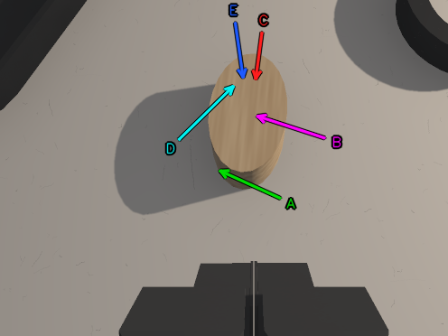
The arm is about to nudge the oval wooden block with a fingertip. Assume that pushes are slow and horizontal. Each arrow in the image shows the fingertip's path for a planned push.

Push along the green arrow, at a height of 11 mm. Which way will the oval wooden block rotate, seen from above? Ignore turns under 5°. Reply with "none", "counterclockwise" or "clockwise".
clockwise
